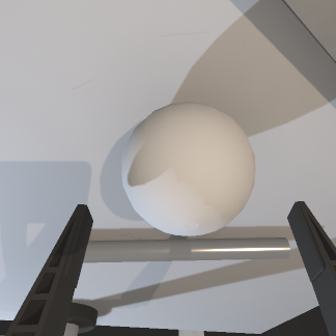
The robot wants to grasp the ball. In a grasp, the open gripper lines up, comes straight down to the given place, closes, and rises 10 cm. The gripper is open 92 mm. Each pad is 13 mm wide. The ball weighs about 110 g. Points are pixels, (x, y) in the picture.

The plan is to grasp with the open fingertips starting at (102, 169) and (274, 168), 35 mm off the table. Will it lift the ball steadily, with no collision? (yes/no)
yes
